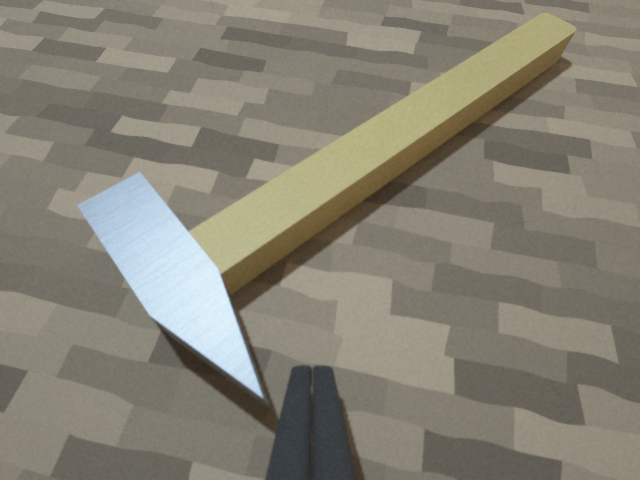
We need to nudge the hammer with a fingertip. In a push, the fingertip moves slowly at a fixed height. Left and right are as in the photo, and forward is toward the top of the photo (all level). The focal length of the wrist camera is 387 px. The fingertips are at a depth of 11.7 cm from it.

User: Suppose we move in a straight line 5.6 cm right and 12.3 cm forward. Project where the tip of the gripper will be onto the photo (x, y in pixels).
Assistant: (433, 103)

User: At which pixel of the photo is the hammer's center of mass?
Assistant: (215, 247)

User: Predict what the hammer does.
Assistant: It slides, and turns counterclockwise by about 10° (seen from above).
